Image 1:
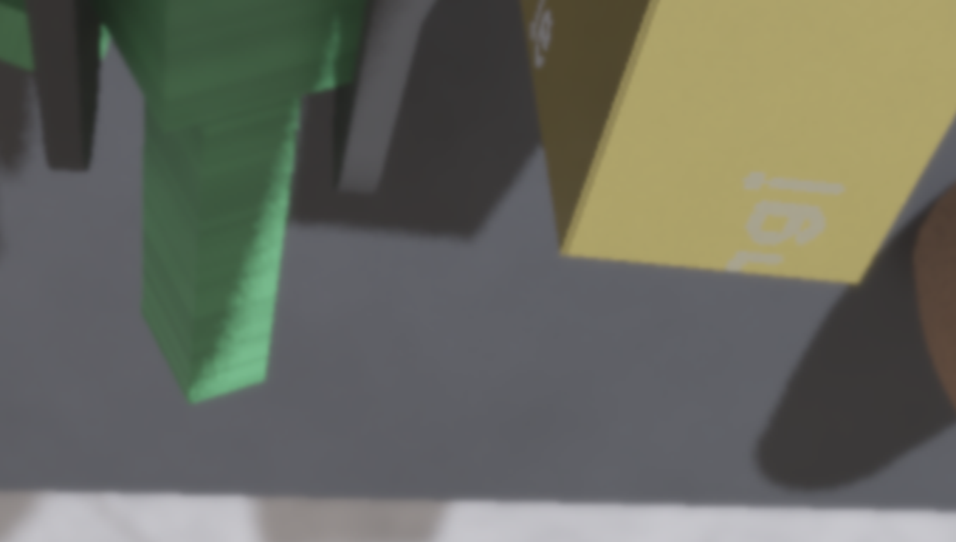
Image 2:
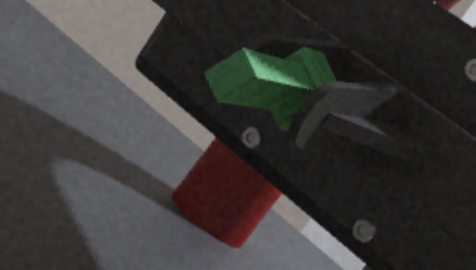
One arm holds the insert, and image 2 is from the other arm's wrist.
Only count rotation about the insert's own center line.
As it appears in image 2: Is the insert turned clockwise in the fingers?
Yes
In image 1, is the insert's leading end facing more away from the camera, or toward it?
Away
